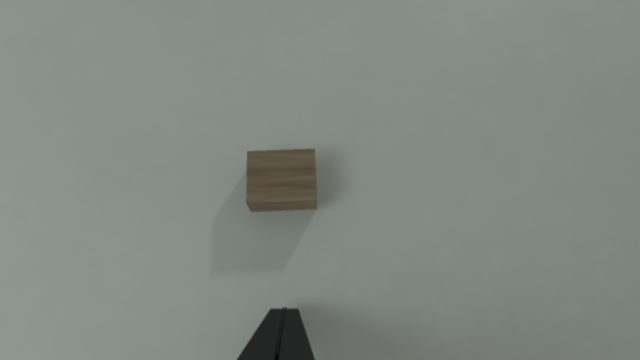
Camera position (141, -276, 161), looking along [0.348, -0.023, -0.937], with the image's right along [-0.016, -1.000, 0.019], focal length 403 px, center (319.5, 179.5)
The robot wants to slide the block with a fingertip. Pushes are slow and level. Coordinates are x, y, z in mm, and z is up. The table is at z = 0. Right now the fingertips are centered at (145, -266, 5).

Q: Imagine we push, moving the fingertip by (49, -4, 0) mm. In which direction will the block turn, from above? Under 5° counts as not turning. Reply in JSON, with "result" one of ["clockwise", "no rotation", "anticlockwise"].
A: {"result": "anticlockwise"}

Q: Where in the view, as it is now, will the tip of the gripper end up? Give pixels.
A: (296, 191)

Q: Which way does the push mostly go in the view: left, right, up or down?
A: up

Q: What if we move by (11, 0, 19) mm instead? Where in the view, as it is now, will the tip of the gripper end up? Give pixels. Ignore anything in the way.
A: (281, 282)
